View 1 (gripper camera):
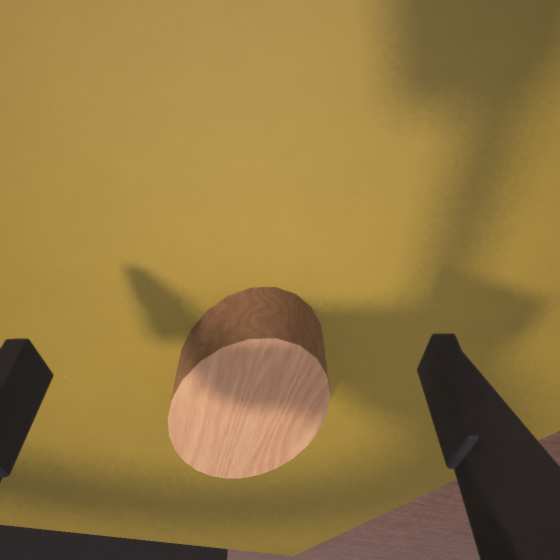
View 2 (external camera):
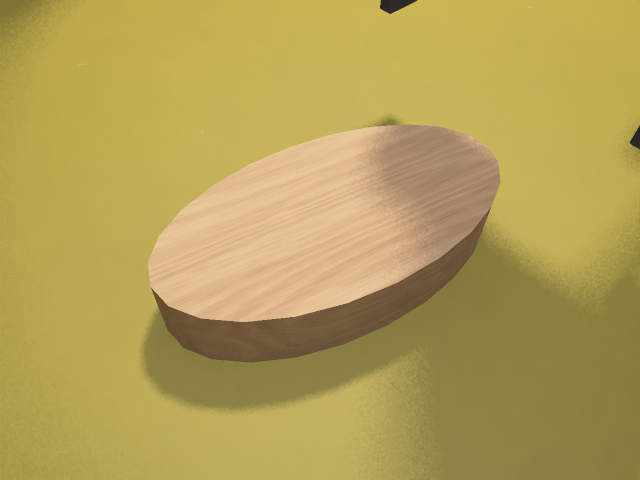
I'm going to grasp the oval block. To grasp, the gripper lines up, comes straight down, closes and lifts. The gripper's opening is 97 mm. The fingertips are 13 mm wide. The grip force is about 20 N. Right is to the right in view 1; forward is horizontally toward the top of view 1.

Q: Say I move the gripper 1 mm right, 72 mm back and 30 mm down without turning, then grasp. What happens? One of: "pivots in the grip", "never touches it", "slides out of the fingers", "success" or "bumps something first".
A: success

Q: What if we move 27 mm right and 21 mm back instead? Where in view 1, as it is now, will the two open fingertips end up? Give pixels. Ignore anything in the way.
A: (166, 397) and (497, 392)

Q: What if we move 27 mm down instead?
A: (79, 283) and (399, 279)

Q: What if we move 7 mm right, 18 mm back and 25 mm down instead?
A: (118, 326) and (410, 322)

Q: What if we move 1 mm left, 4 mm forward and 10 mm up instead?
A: (12, 383) and (434, 377)

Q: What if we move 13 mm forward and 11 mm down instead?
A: (40, 292) and (423, 288)

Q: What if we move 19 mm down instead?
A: (69, 304) and (405, 300)

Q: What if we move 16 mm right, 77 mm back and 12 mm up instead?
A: (158, 507) and (422, 502)
